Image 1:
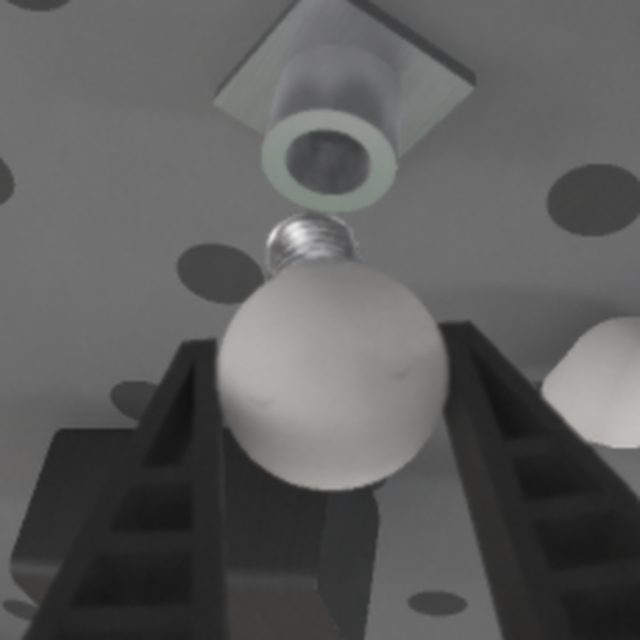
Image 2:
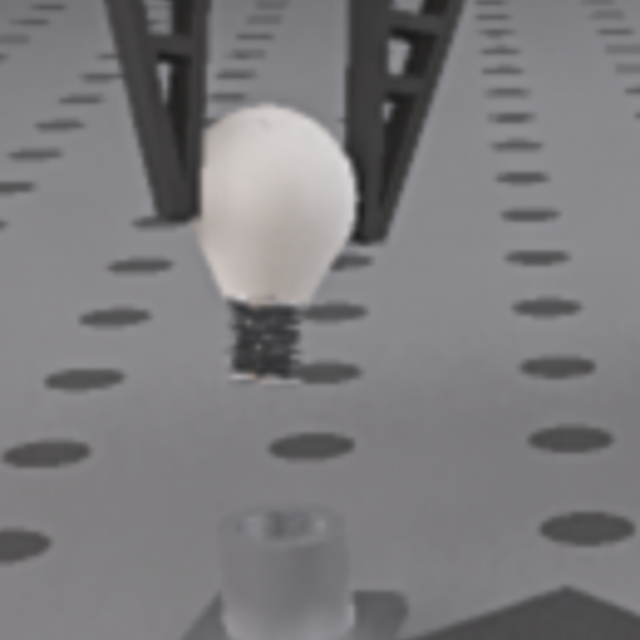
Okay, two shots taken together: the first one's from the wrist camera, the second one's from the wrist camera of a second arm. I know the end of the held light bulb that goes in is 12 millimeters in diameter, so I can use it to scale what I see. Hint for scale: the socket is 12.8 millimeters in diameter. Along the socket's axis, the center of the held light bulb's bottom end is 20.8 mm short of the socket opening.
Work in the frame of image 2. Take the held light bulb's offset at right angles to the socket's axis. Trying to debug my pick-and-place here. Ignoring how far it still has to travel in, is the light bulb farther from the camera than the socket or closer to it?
Farther
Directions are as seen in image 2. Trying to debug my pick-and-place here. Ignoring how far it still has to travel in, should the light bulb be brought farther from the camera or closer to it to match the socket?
Closer
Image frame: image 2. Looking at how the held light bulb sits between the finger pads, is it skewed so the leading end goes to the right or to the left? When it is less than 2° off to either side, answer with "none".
none
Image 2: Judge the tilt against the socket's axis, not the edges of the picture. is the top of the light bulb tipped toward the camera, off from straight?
no
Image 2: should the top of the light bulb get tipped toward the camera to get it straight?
yes
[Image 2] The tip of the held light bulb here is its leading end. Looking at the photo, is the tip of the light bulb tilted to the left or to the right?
To the left.
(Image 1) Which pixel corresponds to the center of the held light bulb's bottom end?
[310, 247]
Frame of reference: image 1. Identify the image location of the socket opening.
[328, 163]
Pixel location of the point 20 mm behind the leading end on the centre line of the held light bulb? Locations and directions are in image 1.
[326, 339]
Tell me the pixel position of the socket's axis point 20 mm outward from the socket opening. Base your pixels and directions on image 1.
[309, 262]
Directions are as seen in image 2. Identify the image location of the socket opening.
[281, 525]
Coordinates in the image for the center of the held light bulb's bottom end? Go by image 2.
[262, 384]
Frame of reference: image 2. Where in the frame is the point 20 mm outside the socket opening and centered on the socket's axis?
[270, 396]
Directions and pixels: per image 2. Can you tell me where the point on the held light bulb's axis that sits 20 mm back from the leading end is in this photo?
[268, 244]
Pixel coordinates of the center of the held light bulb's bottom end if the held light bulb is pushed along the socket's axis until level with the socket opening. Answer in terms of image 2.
[274, 517]
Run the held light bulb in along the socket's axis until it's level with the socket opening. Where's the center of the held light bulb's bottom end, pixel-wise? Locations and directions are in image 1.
[330, 143]
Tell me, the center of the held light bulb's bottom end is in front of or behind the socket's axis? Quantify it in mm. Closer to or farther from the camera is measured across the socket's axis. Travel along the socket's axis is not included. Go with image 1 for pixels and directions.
3.7 mm in front
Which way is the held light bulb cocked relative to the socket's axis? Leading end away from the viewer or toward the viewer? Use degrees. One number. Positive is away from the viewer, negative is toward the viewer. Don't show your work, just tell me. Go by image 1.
16
